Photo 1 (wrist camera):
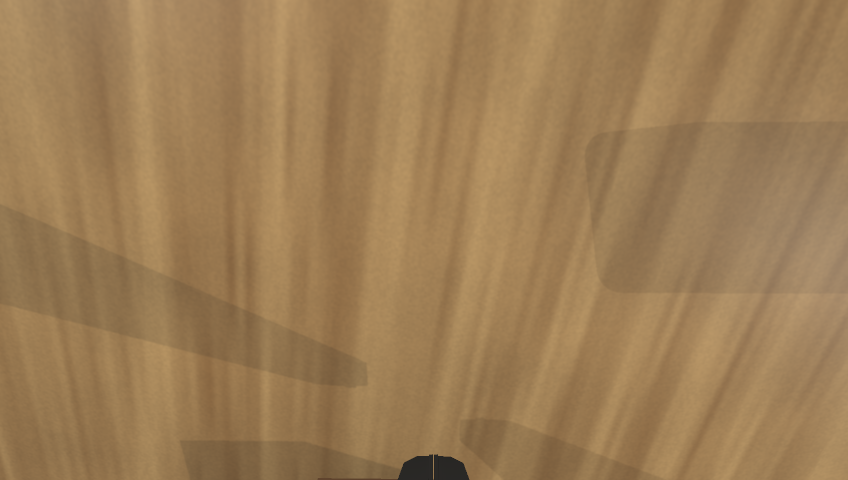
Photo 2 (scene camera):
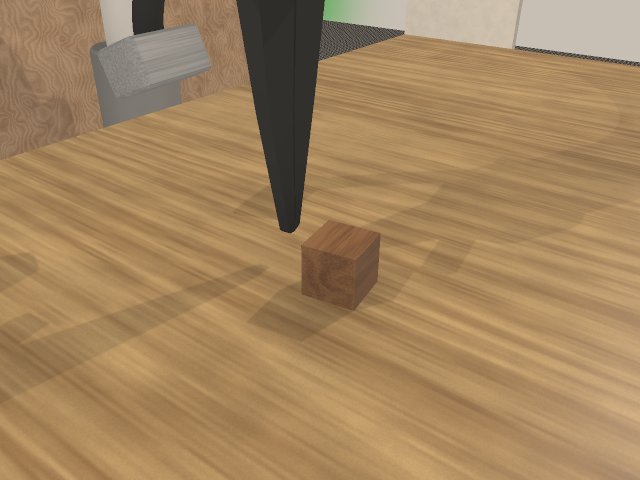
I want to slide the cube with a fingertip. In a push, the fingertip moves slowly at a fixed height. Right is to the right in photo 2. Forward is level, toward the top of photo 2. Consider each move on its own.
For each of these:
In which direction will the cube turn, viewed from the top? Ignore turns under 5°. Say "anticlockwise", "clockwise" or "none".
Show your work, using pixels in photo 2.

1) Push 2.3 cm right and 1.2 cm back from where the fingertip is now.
Center of mass: (340, 263)
Path: (290, 230) to (336, 242)
Looking along the push, its line passes 1.3 cm left of the center of mass.
Pushing on the left turns it clockwise.
Answer: clockwise

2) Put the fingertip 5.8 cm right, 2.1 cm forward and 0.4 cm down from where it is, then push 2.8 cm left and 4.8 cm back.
Center of mass: (340, 263)
Path: (402, 217) to (353, 267)
Looking along the push, its line passes 0.5 cm left of the center of mass.
Pushing on the left turns it clockwise.
Answer: clockwise

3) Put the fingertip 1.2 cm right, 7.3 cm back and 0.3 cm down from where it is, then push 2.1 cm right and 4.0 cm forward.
Center of mass: (340, 263)
Path: (313, 329) to (361, 272)
Looking along the push, its line passes 1.1 cm right of the center of mass.
Pushing on the right turns it counterclockwise.
Answer: anticlockwise

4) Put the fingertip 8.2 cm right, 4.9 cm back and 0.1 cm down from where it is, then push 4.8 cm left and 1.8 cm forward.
Center of mass: (340, 263)
Path: (480, 290) to (361, 266)
The line of the push goes through the center of mass.
That leaves almost no lever to turn it.
Answer: none

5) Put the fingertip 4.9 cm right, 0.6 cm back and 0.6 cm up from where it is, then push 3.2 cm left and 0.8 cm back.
Center of mass: (340, 263)
Path: (391, 226) to (324, 233)
Looking along the push, its line passes 1.4 cm right of the center of mass.
Pushing on the right turns it counterclockwise.
Answer: anticlockwise

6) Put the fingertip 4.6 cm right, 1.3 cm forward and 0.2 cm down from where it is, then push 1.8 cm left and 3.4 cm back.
Center of mass: (340, 263)
Path: (380, 222) to (347, 257)
The line of the push goes through the center of mass.
That leaves almost no lever to turn it.
Answer: none

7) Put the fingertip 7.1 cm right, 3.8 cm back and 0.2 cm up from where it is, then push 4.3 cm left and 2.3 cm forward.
Center of mass: (340, 263)
Path: (450, 269) to (348, 242)
Looking along the push, its line passes 1.2 cm right of the center of mass.
Pushing on the right turns it counterclockwise.
Answer: anticlockwise
